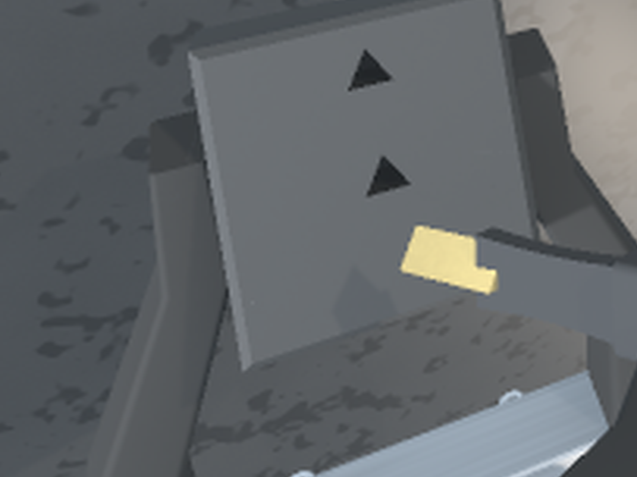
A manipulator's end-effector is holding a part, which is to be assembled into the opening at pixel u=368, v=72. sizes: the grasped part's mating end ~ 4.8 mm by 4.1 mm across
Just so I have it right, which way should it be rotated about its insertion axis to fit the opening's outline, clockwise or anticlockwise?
Anticlockwise
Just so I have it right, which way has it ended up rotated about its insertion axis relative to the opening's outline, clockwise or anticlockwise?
Clockwise
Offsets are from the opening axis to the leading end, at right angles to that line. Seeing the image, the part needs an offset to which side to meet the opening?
The left
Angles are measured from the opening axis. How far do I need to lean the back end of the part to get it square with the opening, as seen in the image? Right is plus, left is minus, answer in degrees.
-34°
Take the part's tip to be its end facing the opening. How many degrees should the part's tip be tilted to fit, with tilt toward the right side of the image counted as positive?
34°
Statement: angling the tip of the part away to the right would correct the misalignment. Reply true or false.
true
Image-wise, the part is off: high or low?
Low
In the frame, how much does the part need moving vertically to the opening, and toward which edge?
17 mm, toward the top edge
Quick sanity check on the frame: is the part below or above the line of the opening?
Below
